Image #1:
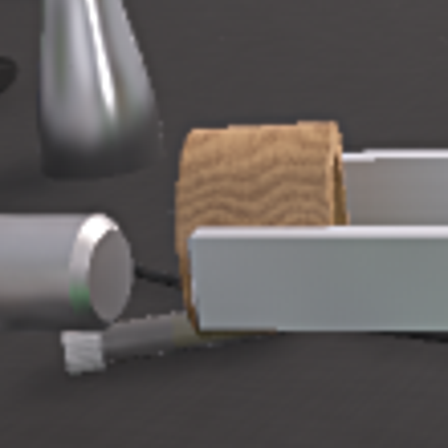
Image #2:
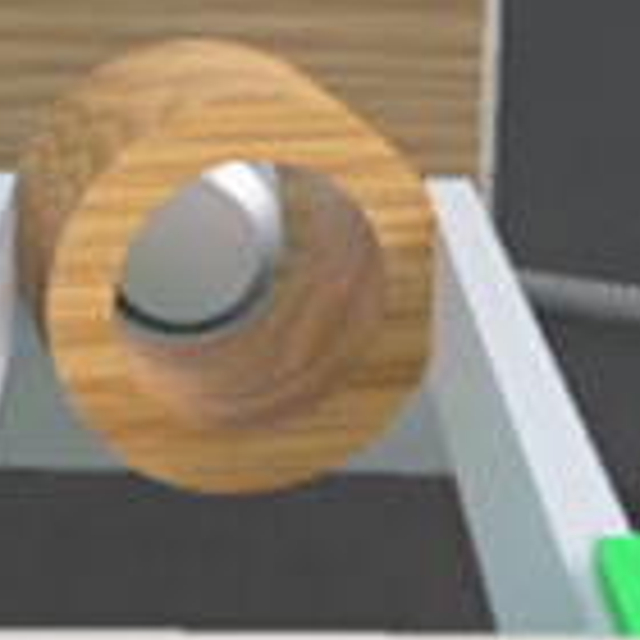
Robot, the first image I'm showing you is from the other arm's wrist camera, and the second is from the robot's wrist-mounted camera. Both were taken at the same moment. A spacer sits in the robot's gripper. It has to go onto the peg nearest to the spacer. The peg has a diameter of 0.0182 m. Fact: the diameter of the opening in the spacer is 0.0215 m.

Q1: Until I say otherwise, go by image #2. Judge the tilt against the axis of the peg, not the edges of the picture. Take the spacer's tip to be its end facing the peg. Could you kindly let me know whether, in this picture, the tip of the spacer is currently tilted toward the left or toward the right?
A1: The tip is tilted toward the left.
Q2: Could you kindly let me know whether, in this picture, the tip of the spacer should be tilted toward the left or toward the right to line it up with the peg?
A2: The tip should be tilted toward the right.
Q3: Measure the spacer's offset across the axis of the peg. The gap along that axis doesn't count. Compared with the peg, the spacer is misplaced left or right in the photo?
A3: Right
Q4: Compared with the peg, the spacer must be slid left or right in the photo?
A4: Left
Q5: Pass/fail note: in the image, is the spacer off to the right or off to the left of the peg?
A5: Off to the right
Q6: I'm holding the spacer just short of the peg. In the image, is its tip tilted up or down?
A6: Up
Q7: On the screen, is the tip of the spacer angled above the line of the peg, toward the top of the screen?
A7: Yes
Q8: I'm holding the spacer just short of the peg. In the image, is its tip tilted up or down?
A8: Up
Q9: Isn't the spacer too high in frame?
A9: Yes
